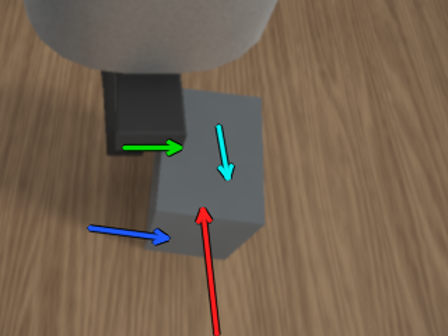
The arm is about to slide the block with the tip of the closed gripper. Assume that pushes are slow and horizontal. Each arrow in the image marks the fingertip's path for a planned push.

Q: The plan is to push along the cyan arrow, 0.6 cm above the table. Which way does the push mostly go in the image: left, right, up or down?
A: down

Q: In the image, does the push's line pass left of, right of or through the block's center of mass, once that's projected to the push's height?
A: Right of it

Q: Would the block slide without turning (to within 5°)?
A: No
